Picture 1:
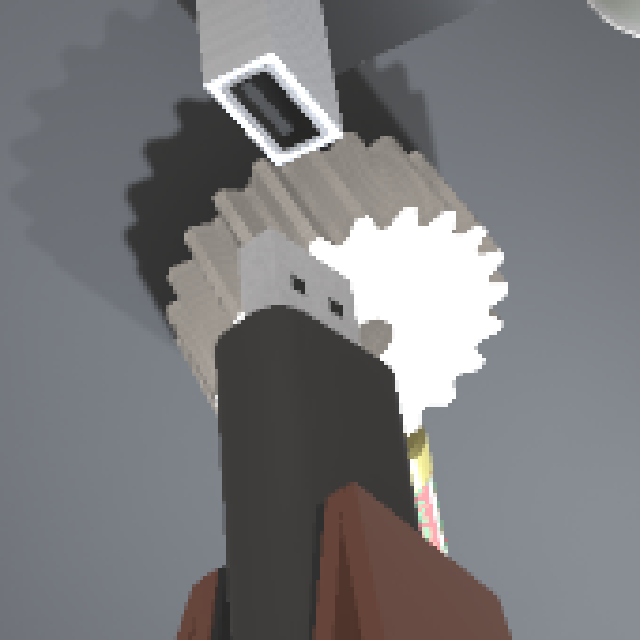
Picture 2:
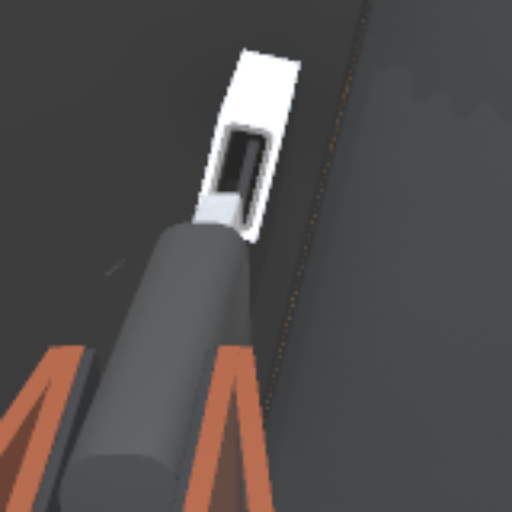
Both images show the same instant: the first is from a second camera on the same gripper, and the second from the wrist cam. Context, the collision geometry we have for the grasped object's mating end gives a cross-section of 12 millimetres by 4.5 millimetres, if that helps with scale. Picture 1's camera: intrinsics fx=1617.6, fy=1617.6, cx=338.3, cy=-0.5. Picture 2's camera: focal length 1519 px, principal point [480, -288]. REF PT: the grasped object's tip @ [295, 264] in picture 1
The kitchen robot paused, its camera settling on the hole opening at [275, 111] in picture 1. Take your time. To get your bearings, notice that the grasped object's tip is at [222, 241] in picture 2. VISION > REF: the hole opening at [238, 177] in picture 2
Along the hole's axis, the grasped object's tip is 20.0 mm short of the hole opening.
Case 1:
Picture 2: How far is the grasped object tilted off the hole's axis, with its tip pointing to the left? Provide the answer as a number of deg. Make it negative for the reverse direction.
-1
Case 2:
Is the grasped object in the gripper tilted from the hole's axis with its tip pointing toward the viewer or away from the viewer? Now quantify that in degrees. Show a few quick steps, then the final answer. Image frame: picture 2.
If it were straight, the grasped object would be seen about 26° from end-on
It's seen about 30° from end-on
Its back end leans 30 - 26 = 4° away from the viewer, so its tip points toward the viewer
Answer: toward, 4°
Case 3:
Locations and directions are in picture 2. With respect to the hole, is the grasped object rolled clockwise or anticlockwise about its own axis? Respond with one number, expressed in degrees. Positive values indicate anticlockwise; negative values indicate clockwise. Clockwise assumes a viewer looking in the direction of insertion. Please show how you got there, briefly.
Across its tip, its midline runs from [203, 241] to [242, 241]
Matched to the hole, that would run from [203, 237] to [241, 245]
So it's rolled about 14° anticlockwise
Answer: 14
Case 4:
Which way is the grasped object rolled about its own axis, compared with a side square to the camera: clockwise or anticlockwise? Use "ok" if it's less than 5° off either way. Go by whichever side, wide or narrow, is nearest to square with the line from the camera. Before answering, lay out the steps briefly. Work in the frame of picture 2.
Across its tip, its midline runs from [203, 241] to [242, 241]
Square to the camera, that would run from [204, 235] to [241, 247]
So it's rolled about 18° anticlockwise
Answer: anticlockwise
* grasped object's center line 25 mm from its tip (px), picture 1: [319, 478]
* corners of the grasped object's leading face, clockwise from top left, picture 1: [236, 249], [269, 224], [352, 279], [320, 301]
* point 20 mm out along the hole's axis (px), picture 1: [295, 258]
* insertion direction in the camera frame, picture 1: [-0.13, -0.68, 0.72]
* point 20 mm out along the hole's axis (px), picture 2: [217, 247]
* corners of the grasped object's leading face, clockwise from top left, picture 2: [201, 193], [241, 193], [243, 289], [205, 289]
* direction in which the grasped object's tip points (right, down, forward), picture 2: [0.00, -0.17, 0.98]
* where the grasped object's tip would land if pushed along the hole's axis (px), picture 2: [243, 172]
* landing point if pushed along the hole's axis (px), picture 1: [275, 117]
